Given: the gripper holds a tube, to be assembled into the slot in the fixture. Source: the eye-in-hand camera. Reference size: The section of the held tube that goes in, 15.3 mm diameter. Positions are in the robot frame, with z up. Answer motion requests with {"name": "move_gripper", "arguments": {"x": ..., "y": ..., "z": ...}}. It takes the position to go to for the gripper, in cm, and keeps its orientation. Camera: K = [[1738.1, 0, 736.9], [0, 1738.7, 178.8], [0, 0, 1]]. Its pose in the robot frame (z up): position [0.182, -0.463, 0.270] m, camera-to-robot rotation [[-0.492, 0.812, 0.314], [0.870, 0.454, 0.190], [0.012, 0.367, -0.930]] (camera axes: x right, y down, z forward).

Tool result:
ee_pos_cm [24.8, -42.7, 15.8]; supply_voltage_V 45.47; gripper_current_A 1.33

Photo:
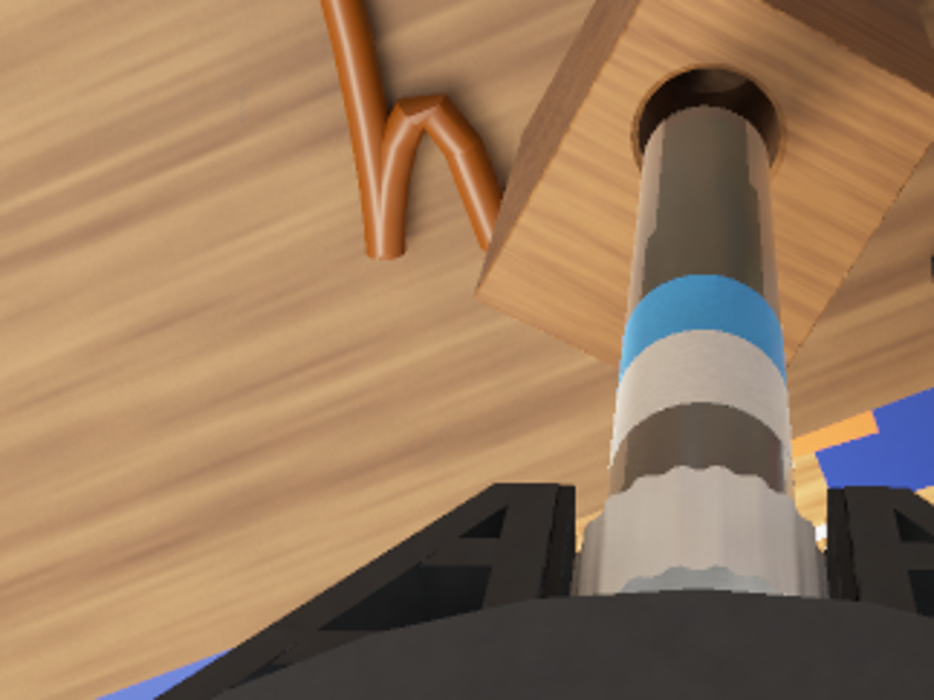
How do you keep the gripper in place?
{"name": "move_gripper", "arguments": {"x": 24.8, "y": -42.7, "z": 15.8}}
